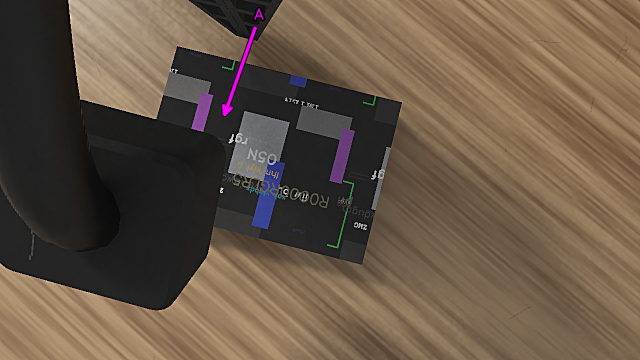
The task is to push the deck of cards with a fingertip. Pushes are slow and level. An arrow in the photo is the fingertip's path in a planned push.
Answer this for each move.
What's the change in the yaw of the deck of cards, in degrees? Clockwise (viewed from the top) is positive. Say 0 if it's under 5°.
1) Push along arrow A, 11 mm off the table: -19
